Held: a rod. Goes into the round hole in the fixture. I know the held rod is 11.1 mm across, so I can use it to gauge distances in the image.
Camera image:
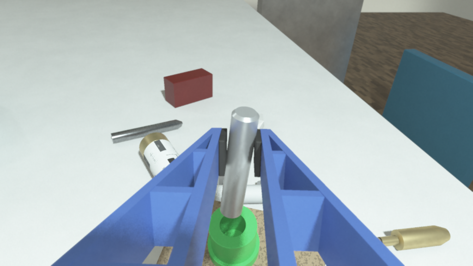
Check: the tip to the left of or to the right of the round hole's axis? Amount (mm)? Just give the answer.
Left, 0.6 mm
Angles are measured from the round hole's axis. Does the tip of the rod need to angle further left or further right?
Further right
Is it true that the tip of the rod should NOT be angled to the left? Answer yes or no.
yes
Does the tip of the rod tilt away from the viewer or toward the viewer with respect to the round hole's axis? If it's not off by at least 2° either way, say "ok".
Toward
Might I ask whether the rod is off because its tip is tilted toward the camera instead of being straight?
Yes
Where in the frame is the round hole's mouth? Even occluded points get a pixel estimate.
[232, 224]
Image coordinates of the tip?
[230, 211]
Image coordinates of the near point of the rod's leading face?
[231, 217]
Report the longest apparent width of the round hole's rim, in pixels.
26 px
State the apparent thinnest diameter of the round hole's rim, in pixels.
24 px
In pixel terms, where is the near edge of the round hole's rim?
[233, 237]
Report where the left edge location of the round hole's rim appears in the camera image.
[219, 225]
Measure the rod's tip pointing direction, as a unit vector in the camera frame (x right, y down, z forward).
[-0.11, 0.82, 0.57]
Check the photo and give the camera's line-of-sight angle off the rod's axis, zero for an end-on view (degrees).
41.3°
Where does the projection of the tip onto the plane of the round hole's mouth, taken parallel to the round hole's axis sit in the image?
[231, 225]
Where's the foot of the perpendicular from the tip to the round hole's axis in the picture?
[232, 210]
